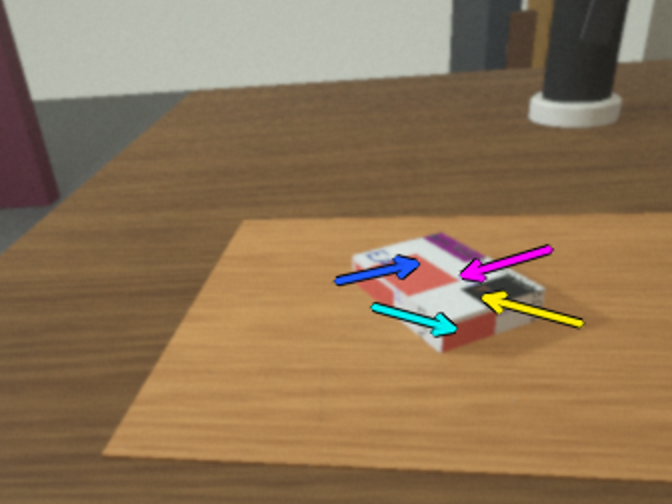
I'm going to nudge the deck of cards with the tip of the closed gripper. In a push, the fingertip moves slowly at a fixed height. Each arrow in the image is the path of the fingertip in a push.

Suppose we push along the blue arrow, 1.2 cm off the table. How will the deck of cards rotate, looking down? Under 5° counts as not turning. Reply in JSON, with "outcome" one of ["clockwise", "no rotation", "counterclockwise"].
{"outcome": "clockwise"}
